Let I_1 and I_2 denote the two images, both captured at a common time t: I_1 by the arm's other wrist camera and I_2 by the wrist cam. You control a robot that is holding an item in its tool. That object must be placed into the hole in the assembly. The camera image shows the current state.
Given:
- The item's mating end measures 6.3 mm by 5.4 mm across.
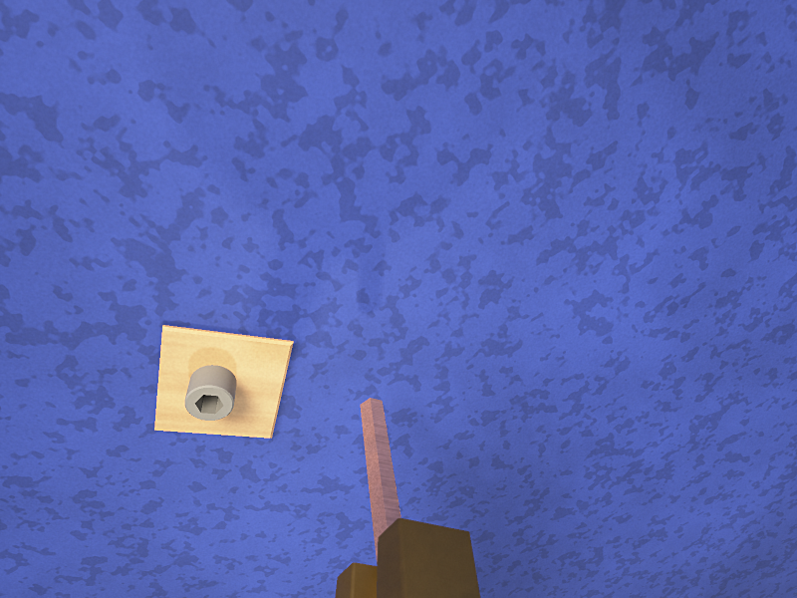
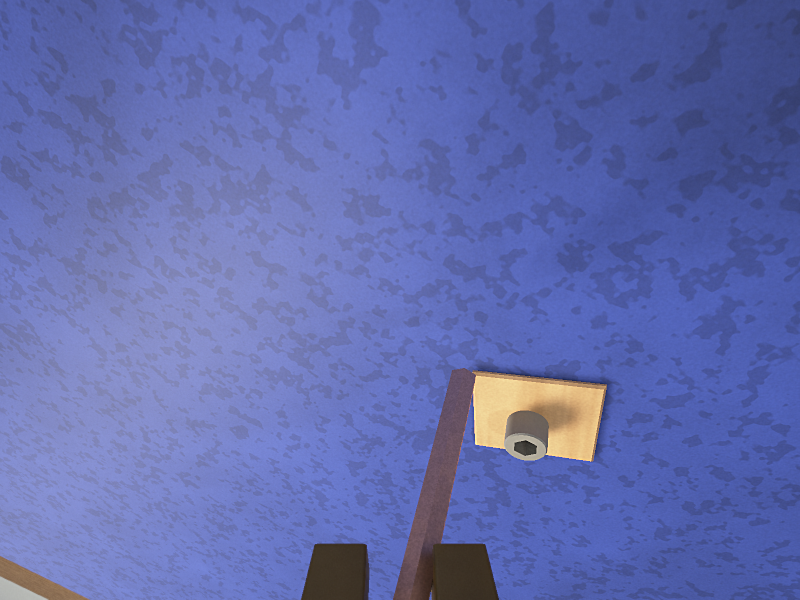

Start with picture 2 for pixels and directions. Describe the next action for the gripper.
Swing the item's back end 3° towards the camera, pivoting on its tip. Roll it 7° counterclockwise, as seen from its back end. Shift the item 1.8 cm right and 3.6 cm away from the camera. Then guide it straight in.
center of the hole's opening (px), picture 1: [209, 404]
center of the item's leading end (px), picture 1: [371, 406]
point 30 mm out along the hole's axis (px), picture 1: [190, 503]
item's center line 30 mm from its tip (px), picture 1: [385, 509]
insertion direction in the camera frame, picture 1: [-0.18, -0.52, 0.84]
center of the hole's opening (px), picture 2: [525, 448]
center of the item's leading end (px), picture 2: [463, 375]
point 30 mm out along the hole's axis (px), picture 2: [515, 551]
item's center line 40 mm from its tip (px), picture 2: [423, 547]
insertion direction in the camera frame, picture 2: [0.26, -0.61, 0.75]
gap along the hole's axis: 1.1 cm
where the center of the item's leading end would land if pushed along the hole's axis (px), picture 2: [471, 343]
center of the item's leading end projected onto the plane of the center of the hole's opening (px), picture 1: [366, 377]

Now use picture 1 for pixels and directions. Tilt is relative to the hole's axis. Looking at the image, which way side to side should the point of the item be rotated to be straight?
Left
